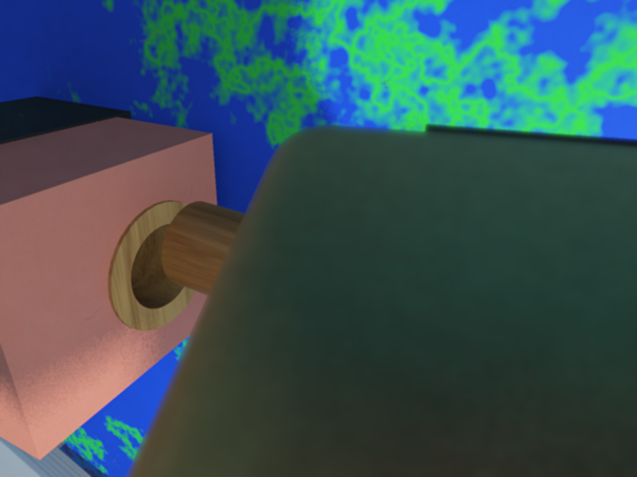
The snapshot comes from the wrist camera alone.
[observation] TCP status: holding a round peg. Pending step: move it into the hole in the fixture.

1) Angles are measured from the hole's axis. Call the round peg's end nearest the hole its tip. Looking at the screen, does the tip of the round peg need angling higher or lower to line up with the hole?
Lower

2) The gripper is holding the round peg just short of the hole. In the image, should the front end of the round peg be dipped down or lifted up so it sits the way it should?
down

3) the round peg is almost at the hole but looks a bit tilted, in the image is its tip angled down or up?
its tip is angled up.

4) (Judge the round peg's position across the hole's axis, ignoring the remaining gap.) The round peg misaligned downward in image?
No

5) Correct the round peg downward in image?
Yes

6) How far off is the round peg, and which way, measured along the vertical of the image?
8.5 mm toward the top
